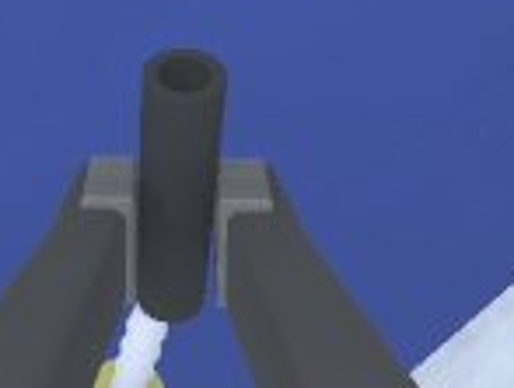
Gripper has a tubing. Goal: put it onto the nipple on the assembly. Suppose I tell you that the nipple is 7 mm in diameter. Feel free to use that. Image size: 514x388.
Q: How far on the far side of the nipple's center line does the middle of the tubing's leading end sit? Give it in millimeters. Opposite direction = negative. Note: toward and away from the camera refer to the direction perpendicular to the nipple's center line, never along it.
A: 0.8
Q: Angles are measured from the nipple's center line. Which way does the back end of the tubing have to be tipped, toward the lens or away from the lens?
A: Away from the lens
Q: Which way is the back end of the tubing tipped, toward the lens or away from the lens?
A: Toward the lens
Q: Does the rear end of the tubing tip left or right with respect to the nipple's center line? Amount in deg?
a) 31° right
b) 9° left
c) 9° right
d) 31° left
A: b
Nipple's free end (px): (152, 308)
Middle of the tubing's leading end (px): (170, 295)
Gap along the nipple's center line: 3.4 mm
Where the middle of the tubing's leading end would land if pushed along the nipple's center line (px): (166, 309)
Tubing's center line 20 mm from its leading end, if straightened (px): (198, 208)
